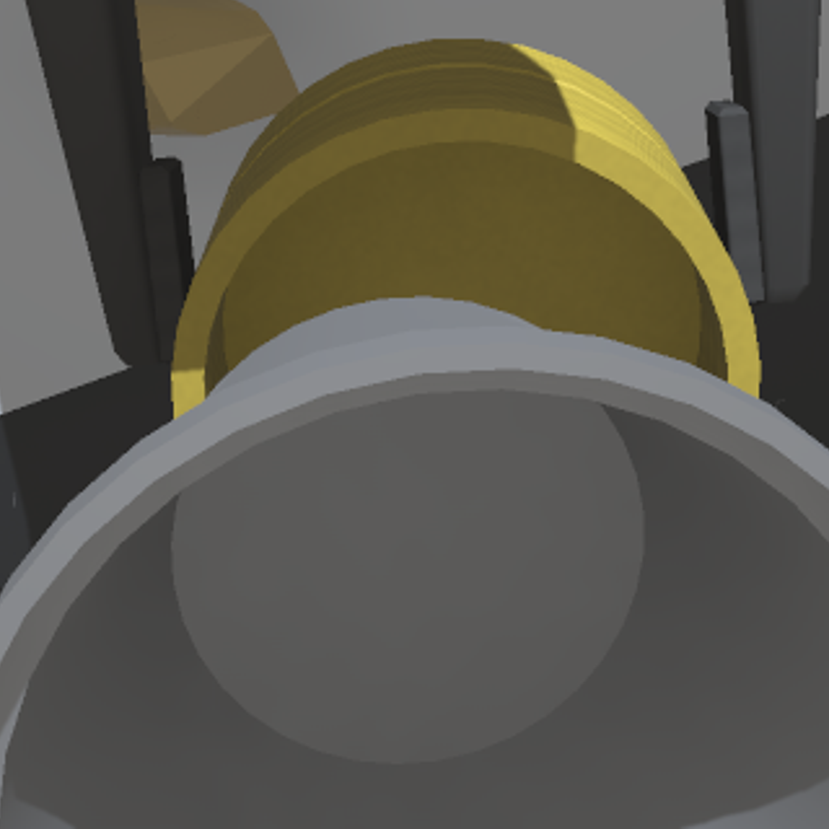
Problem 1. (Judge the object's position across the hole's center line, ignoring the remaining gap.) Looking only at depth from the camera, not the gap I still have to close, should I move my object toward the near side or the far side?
Toward the far side.

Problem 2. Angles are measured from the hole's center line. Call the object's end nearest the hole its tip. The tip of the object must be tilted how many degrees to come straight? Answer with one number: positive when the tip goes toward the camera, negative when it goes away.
+4°

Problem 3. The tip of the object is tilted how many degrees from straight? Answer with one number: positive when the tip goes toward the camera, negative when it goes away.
-4°

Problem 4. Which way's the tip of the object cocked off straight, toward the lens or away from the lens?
Away

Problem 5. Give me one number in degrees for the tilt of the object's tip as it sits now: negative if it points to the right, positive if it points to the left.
+6°

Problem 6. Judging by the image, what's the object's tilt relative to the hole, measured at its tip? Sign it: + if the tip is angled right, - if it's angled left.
-6°

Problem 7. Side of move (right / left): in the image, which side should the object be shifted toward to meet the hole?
Right

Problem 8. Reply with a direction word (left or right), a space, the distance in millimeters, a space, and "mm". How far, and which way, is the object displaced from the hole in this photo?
left 4 mm

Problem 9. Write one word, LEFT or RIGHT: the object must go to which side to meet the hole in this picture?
RIGHT
